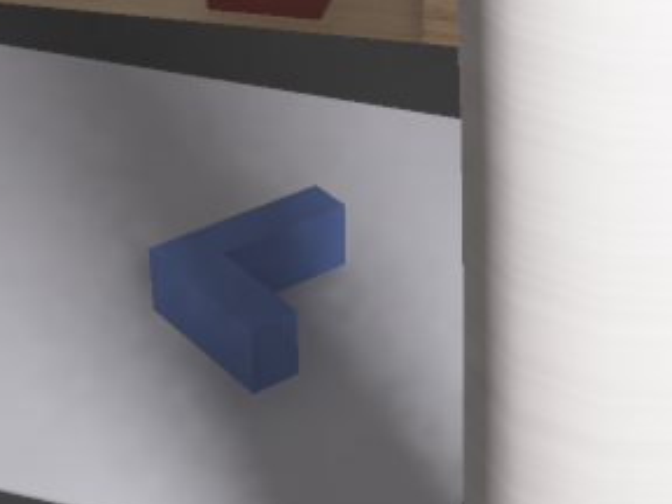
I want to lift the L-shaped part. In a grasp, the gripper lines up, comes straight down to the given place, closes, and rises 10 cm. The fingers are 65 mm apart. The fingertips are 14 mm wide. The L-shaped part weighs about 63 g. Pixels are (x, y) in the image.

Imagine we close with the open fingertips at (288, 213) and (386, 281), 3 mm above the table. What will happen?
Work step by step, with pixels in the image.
Way in: clear.
The fingers overlap it by 25 mm from their tips.
Width at the pads: 19 mm
Once gripped, the pads press on it head-on.
Weight: about 63 g
Center of mass: (246, 280), 51 mm horizontally from the middle of where it's gripped
The pads can hold that.
Answer: It's held firmly, and lifts cleanly.
